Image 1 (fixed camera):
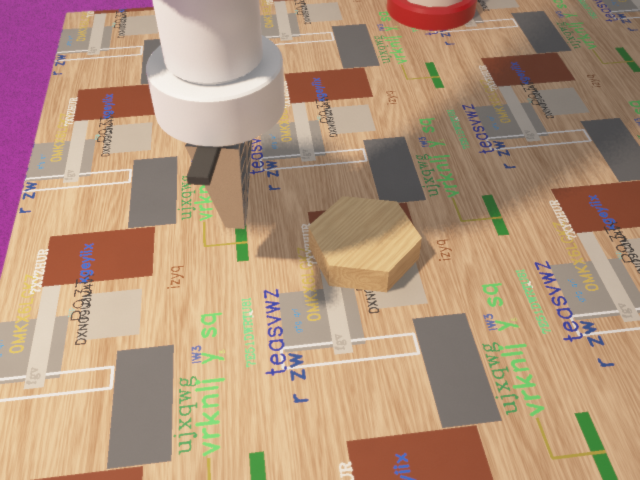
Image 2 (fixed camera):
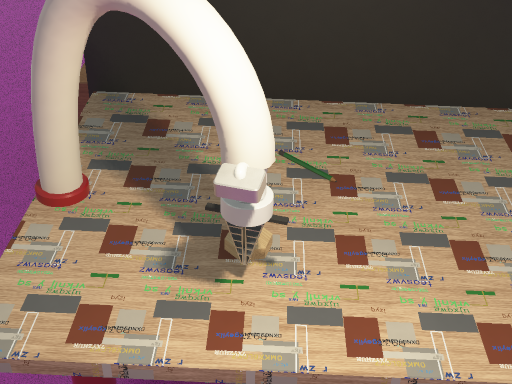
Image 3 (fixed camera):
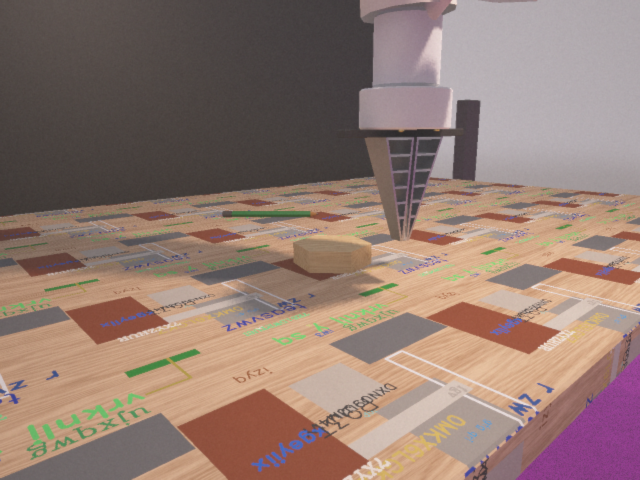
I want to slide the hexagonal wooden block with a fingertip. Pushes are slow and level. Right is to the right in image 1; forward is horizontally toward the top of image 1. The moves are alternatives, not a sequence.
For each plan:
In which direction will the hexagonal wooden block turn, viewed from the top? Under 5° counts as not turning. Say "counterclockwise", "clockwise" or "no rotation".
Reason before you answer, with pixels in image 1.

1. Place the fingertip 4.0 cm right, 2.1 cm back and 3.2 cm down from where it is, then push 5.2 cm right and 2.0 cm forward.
Center of mass: (363, 242)
Path: (298, 280) to (377, 257)
Looking along the push, its line passes 1.3 cm right of the center of mass.
Pushing on the right turns it counterclockwise.
Answer: counterclockwise

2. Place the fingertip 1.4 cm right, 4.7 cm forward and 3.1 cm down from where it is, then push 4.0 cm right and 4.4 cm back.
Center of mass: (363, 242)
Path: (265, 207) to (321, 252)
Looking along the push, its line passes 2.6 cm right of the center of mass.
Pushing on the right turns it counterclockwise.
Answer: counterclockwise

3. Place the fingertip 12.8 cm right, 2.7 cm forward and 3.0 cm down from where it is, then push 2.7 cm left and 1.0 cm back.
Center of mass: (363, 242)
Path: (428, 225) to (390, 236)
The line of the push goes through the center of mass.
That leaves almost no lever to turn it.
Answer: no rotation

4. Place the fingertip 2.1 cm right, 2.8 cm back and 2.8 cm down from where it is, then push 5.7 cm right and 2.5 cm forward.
Center of mass: (363, 242)
Path: (269, 285) to (358, 256)
Looking along the push, its line passes 1.0 cm right of the center of mass.
Pushing on the right turns it counterclockwise.
Answer: counterclockwise

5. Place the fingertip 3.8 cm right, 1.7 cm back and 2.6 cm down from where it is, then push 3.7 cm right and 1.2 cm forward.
Center of mass: (363, 242)
Path: (296, 269) to (353, 255)
Looking along the push, its line passes 1.2 cm right of the center of mass.
Pushing on the right turns it counterclockwise.
Answer: counterclockwise

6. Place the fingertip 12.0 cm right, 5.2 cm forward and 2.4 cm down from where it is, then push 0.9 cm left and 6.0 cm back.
Center of mass: (363, 242)
Path: (414, 194) to (408, 257)
Looking along the push, its line passes 3.0 cm left of the center of mass.
Pushing on the left turns it clockwise.
Answer: clockwise

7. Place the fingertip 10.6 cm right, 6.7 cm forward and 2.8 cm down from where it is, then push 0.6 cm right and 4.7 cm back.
Center of mass: (363, 242)
Path: (391, 184) to (404, 230)
Looking along the push, its line passes 3.0 cm left of the center of mass.
Pushing on the left turns it clockwise.
Answer: clockwise
